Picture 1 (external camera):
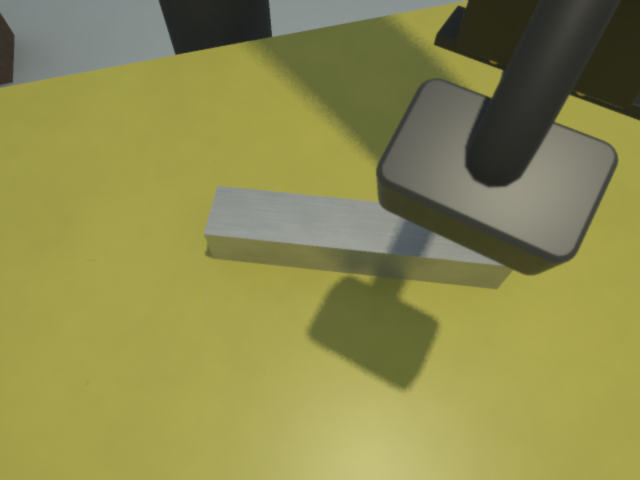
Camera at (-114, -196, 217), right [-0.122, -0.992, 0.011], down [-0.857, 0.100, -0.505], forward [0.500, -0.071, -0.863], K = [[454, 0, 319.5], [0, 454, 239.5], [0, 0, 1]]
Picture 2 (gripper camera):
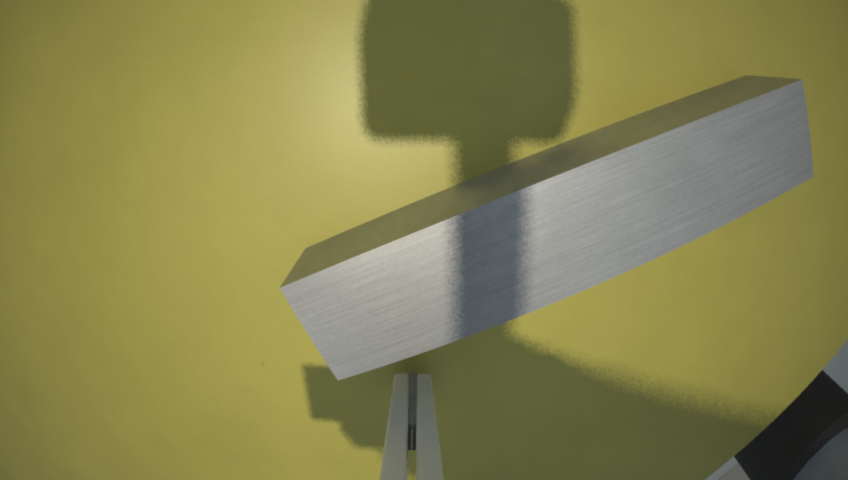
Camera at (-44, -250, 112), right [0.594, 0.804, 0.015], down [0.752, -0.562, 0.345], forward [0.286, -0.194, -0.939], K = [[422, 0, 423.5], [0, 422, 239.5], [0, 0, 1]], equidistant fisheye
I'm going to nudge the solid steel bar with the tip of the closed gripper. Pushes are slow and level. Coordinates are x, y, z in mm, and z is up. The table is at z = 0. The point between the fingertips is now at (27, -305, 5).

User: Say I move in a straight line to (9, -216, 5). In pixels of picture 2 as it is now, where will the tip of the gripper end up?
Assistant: (624, 181)

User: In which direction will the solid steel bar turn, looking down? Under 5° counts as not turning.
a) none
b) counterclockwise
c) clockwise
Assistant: a
